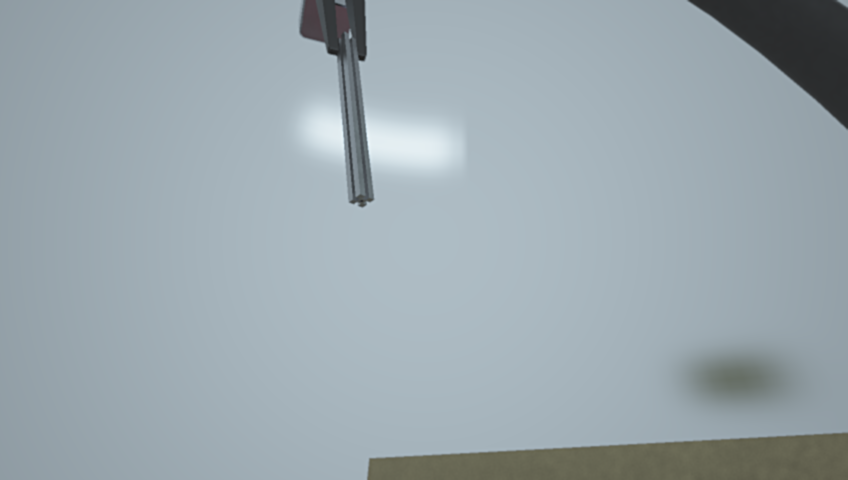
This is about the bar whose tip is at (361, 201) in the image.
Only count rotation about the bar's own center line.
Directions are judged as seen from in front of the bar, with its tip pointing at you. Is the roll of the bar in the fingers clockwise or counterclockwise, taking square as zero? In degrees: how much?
clockwise, 26°
